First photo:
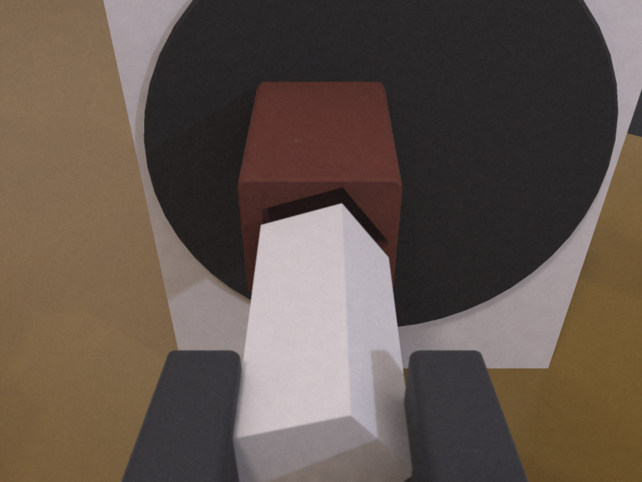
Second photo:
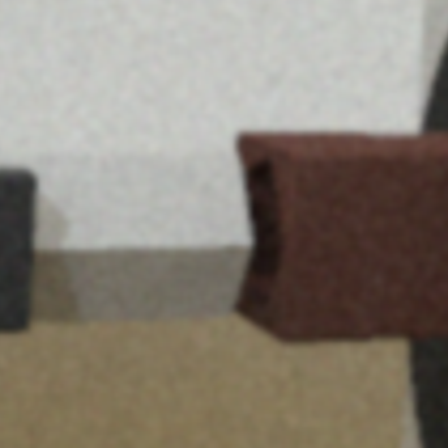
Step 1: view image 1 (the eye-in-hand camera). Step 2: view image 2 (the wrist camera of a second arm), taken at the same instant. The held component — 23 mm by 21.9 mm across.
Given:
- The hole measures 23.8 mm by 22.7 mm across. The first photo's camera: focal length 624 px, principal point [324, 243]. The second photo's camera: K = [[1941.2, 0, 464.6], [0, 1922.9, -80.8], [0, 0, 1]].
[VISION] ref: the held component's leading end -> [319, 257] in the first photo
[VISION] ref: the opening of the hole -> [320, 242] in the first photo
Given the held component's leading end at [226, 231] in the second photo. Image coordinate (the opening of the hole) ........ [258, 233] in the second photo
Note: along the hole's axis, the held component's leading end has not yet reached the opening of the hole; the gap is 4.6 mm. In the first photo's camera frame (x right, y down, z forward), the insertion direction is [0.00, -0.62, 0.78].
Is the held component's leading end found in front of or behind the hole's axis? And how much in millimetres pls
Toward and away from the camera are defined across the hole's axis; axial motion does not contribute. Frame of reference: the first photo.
in front, 0.3 mm
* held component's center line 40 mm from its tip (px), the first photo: [317, 462]
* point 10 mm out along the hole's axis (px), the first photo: [319, 279]
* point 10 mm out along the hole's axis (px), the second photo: [189, 234]
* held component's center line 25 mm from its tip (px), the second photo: [50, 234]
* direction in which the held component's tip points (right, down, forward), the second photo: [0.92, 0.05, 0.40]
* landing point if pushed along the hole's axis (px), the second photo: [258, 231]
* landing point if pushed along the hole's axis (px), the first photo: [319, 241]
